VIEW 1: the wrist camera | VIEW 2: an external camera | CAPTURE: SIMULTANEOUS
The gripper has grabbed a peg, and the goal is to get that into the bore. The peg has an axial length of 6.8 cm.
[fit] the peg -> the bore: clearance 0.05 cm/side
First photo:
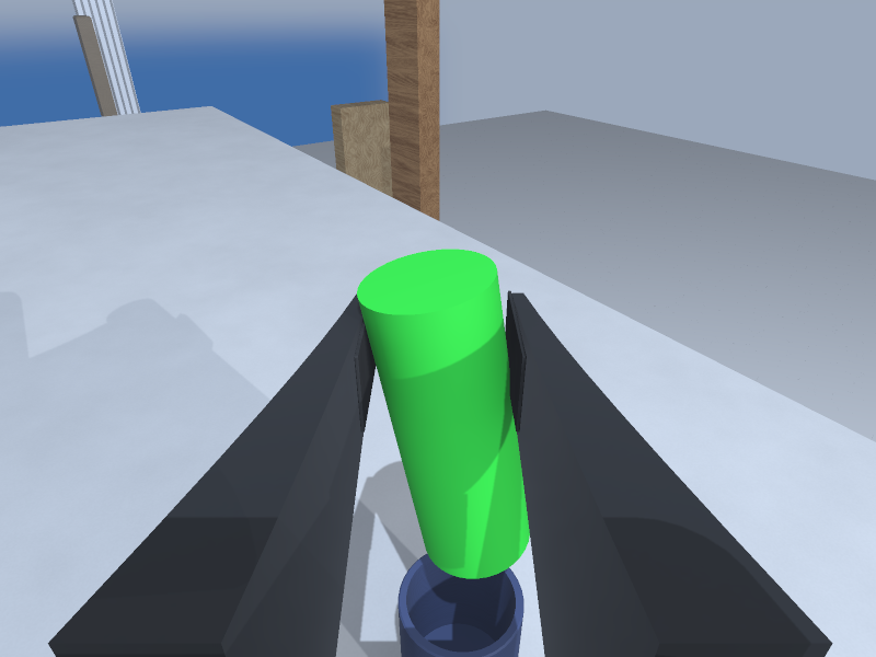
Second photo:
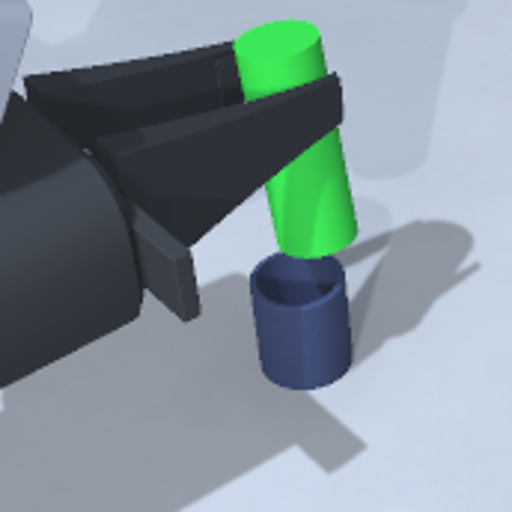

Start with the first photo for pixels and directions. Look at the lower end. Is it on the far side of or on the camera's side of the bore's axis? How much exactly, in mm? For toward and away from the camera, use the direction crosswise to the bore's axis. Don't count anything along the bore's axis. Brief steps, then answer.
The first photo: lower end at [476, 530], bore at [460, 597]
The second photo: lower end at [317, 236], bore at [297, 277]
Let g be the gap along the axis, d the offset away from the first photo's camera, and s the offset to the right in the first photo
s ≈ 3.1 mm
In the first photo it looks 14.5 mm out along the axis: 0.56 g + 0.83 d - 0.02 s = 14.5
In the second photo it looks 7.9 mm across the axis (right is positive): 0.89 d + 0.46 s = 7.9
Solving: g = 15.2 mm, d = 7.3 mm
So: 7.3 mm to the far side
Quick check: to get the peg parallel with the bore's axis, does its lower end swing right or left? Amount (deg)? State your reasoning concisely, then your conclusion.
Lower end at [476, 530]
50 mm back along its center line: [442, 360]
If it were straight, that would be at [484, 358]
The difference has a component of 41.7 px left
At about 5.09 px/mm, that's 41.7 / 5.09 = 8.2 mm
Its top leans asin(8.2 / 50) = 9° that way, so its lower end points right
So: 9° left
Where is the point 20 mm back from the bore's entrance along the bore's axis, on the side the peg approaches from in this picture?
[462, 542]
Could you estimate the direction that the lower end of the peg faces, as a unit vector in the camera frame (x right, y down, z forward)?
[0.16, 0.85, 0.49]
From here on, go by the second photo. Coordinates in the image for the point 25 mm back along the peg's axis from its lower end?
[303, 166]
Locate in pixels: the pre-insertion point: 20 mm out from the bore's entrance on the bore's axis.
[291, 228]
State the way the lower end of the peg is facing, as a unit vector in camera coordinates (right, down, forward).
[0.14, 0.81, 0.57]
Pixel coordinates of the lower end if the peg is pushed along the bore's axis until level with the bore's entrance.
[321, 273]
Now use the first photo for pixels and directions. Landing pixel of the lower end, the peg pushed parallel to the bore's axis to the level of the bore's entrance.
[474, 571]
